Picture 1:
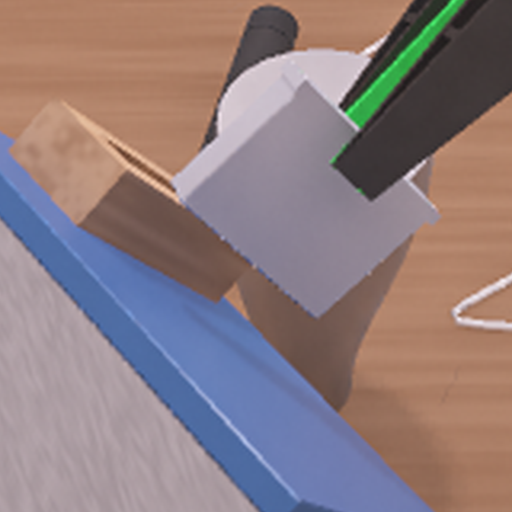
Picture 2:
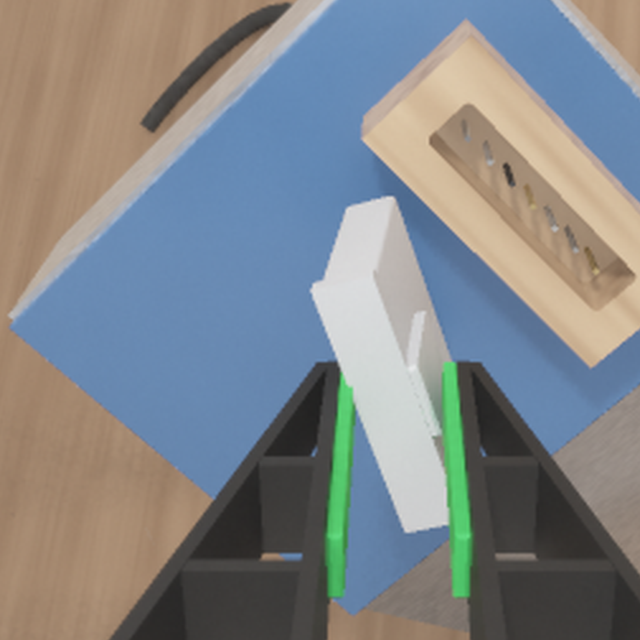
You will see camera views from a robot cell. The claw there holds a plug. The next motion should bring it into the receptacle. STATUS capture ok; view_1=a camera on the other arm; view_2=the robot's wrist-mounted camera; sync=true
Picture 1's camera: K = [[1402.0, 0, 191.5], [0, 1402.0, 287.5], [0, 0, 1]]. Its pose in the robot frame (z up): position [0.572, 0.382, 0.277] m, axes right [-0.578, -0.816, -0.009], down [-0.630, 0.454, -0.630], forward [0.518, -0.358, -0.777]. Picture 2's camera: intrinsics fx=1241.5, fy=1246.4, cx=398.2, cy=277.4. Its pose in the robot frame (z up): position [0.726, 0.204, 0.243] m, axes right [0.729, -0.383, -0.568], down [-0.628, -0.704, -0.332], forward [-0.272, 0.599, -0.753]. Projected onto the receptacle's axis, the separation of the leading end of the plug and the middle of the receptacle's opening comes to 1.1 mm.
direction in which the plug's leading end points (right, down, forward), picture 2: [0.09, -0.45, 0.89]
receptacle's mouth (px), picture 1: [163, 180]
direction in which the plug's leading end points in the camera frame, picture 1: [-0.72, 0.66, 0.21]
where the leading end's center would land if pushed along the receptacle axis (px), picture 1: [239, 258]
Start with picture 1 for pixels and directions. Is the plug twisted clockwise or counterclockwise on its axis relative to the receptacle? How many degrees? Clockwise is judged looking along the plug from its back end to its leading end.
26 deg clockwise
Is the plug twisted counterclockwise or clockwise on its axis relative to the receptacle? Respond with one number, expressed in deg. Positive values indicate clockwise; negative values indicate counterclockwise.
26
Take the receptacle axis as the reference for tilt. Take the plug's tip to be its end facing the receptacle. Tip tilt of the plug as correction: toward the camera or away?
As correction, the tip should be tilted 5° toward the camera.
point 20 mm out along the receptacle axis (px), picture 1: [247, 84]
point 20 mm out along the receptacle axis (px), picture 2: [554, 269]
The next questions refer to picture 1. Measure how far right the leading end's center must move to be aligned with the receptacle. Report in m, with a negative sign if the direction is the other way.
-0.017
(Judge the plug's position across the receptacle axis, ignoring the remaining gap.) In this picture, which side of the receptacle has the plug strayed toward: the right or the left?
It has strayed toward the right.
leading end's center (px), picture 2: [408, 309]
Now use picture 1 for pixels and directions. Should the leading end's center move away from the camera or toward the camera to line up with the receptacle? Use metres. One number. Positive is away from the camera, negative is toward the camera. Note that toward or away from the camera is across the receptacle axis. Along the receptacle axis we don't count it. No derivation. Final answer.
0.013
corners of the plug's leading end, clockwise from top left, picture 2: [344, 207], [394, 193], [467, 405], [421, 415]
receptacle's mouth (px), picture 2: [534, 210]
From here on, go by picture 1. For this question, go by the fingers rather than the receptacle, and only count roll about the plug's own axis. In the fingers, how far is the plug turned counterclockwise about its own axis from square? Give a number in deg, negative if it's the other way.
18
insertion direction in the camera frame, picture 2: [-0.01, -0.38, 0.92]
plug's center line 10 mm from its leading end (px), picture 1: [294, 207]
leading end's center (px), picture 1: [245, 253]
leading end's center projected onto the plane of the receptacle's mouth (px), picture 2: [408, 306]
